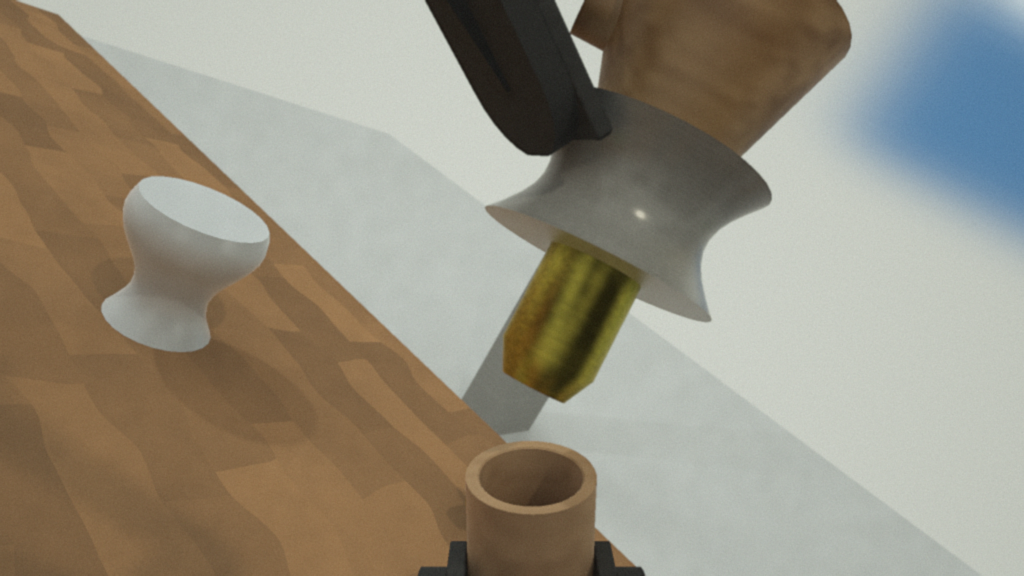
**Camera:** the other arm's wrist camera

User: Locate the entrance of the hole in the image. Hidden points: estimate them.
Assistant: (531, 474)
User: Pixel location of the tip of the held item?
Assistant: (533, 387)
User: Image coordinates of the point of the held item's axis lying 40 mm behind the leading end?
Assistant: (685, 90)
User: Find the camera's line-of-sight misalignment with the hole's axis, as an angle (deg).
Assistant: 57°
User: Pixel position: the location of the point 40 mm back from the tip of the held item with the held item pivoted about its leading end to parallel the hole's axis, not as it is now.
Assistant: (536, 31)
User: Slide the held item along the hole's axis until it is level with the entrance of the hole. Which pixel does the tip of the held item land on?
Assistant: (532, 457)
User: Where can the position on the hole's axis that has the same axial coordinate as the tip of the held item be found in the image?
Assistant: (531, 402)
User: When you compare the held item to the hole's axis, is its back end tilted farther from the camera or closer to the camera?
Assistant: farther
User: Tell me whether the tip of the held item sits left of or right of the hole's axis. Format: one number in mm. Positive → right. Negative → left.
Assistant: 0.2
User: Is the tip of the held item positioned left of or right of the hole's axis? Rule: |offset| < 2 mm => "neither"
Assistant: neither
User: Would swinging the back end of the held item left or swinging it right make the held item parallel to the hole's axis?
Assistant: left
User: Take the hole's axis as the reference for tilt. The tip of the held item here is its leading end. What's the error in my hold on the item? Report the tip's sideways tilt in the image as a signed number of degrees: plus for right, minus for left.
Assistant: -27°
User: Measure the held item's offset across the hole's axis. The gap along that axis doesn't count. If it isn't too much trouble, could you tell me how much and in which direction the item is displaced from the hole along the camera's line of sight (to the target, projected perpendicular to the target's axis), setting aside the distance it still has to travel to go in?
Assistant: 3.9 mm away from the camera
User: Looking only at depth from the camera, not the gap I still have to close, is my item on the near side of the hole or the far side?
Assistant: It's on the far side.
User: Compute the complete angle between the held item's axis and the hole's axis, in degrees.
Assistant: 35°
